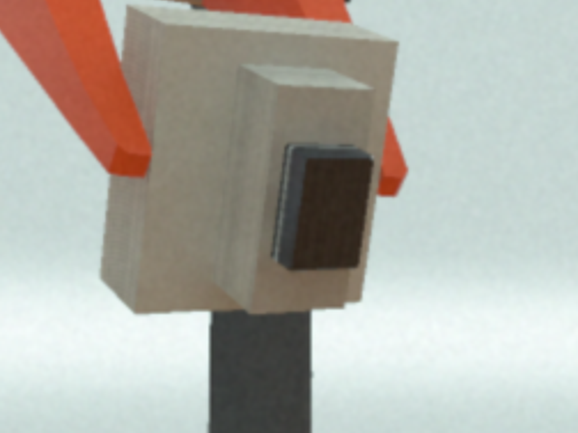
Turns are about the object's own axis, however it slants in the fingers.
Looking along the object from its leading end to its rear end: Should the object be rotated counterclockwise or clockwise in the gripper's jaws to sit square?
clockwise
